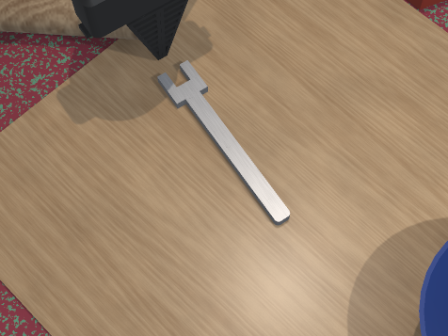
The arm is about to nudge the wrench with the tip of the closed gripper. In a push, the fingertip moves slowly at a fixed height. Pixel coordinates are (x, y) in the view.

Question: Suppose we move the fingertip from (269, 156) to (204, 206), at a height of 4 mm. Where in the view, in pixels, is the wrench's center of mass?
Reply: (220, 135)

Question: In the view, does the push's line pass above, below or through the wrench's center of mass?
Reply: Below it

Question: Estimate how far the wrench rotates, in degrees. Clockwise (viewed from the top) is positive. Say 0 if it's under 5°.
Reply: 34
